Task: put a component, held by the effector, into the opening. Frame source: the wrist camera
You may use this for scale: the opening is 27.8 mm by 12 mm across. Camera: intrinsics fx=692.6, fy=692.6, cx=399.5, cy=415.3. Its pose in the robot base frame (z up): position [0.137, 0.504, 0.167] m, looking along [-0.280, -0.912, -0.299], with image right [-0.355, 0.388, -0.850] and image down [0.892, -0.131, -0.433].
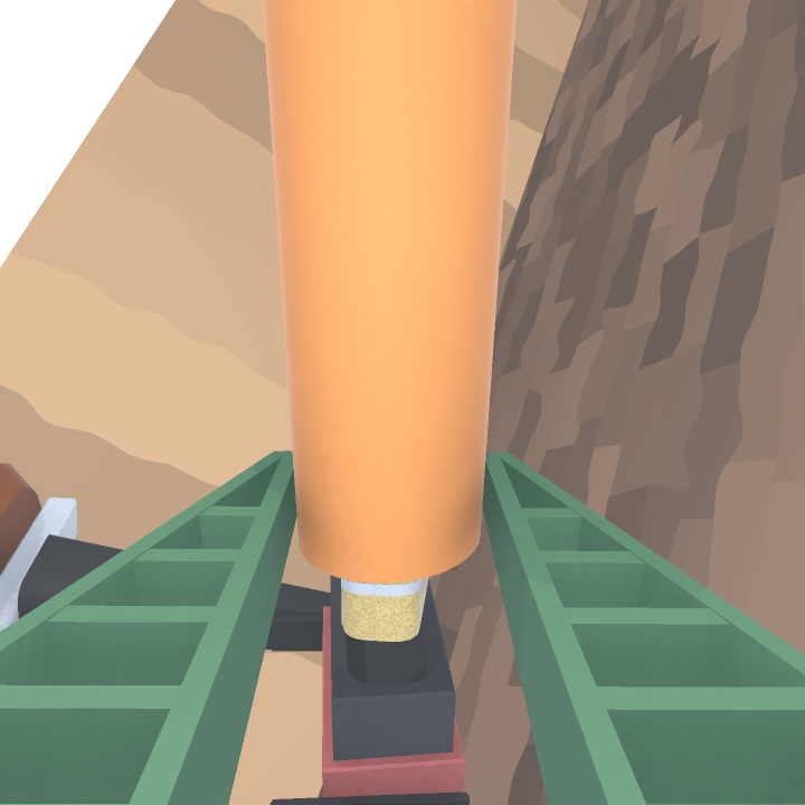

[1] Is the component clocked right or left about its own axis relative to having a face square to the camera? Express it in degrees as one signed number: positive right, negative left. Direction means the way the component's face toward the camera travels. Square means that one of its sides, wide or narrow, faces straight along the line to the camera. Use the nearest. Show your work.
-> Across its tip, its midline runs from [357, 595] to [424, 598]
Square to the camera, that would run from [357, 596] to [424, 596]
So it's rolled about 7° left
Final answer: -7
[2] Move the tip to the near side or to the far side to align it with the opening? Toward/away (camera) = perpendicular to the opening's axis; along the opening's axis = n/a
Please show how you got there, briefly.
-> Tip at [390, 596], opening at [384, 617]
Gap along the axis ≈ 9.0 mm
Pushed straight in, it lands at [390, 649]
Its miss has a component of 31.4 px to the near side
Scale that way ≈ 4.52 px/mm
Offset = 31.4 / 4.52 = 6.9 mm
Final answer: Far side
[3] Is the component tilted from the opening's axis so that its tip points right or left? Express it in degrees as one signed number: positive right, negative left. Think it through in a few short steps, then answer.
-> Tip at [390, 596]
50 mm back along its center line: [391, 221]
If it were straight, that would be at [394, 222]
The difference has a component of 2.9 px left
At about 8.5 px/mm, that's 2.9 / 8.5 = 0.3 mm
Its back end leans asin(0.3 / 50) = 0° that way
Final answer: 0
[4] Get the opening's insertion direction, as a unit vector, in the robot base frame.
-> [0.73, -0.47, -0.50]
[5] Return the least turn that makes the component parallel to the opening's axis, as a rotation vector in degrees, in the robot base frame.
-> [-4, 4, -10]
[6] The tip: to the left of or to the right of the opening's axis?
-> Right
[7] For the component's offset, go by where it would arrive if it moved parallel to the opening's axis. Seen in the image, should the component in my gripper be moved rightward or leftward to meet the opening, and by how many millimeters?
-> Leftward, 0.9 mm
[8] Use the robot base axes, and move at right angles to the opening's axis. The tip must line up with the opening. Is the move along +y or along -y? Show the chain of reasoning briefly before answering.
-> Move right ≈ -0.9 mm, along [-0.35, 0.37, -0.86]
Move to the far side ≈ 6.9 mm, along [-0.59, -0.80, -0.11]
y: -0.9 × 0.37 + 6.9 × -0.8 = -5.9 mm
Final answer: -y
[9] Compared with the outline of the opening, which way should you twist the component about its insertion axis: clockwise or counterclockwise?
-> Twist it counterclockwise.
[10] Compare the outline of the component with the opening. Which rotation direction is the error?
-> Clockwise
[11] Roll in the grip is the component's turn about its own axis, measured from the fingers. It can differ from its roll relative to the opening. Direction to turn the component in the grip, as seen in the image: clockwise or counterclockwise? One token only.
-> counterclockwise
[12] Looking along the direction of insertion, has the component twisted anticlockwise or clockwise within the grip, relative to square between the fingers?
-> clockwise
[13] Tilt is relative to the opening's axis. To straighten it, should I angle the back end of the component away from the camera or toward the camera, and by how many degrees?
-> Toward the camera, 11 degrees
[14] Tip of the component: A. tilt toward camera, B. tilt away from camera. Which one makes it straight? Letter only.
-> B
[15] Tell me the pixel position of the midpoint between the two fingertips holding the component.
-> [391, 473]
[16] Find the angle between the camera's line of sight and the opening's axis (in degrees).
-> 52
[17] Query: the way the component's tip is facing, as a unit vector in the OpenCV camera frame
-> [0.00, 0.98, 0.18]
